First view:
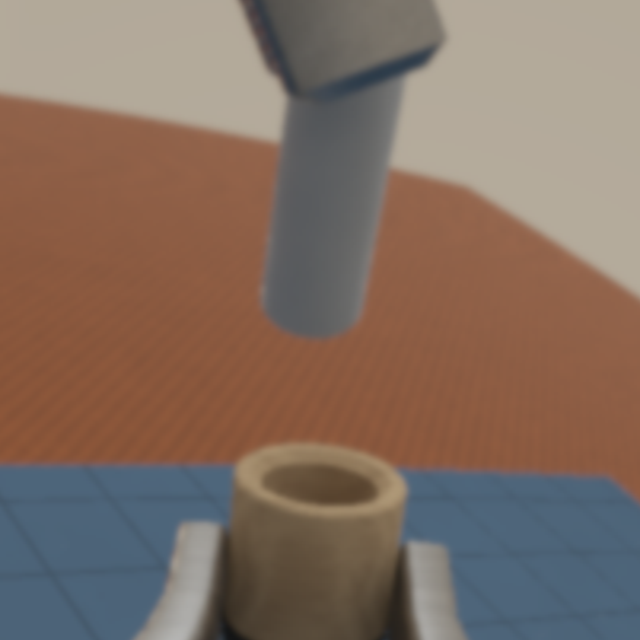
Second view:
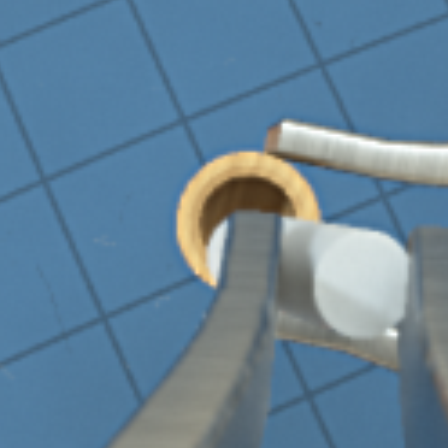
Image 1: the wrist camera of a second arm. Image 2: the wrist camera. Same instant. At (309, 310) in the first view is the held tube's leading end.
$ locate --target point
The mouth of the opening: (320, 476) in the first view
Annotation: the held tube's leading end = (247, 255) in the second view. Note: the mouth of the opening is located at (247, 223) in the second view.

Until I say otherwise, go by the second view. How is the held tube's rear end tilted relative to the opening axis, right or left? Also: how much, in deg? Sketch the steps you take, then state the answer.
Tip at (247, 255)
30 mm back along its center line: (330, 275)
If it were straight, that would be at (236, 267)
The difference has a component of 94.6 px right
At about 9.08 px/mm, that's 94.6 / 9.08 = 10.4 mm
Its rear end leans asin(10.4 / 30) = 20° that way, so its tip points left
=> right, 20°
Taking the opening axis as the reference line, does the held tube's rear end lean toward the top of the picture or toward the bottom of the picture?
down
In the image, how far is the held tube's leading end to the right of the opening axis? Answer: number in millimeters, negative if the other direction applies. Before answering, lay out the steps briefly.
Tip at (247, 255), opening at (247, 223)
Gap along the axis ≈ 20.9 mm
Pushed straight in, it lands at (252, 248)
Its miss has a component of 4.8 px right
Scale that way ≈ 6.9 px/mm
Offset = 4.8 / 6.9 = 0.7 mm
=> 0.7
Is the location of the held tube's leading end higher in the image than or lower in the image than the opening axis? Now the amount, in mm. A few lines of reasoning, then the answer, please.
Tip at (247, 255), opening at (247, 223)
Gap along the axis ≈ 20.9 mm
Pushed straight in, it lands at (252, 248)
Its miss has a component of 25.0 px toward the bottom of the picture
Scale that way ≈ 6.89 px/mm
Offset = 25.0 / 6.89 = 3.6 mm
=> lower, 3.6 mm
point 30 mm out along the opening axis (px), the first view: (349, 233)
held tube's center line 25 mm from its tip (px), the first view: (341, 117)
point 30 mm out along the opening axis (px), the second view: (238, 229)
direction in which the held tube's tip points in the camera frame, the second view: [-0.40, -0.20, 0.90]
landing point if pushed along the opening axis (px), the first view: (292, 478)
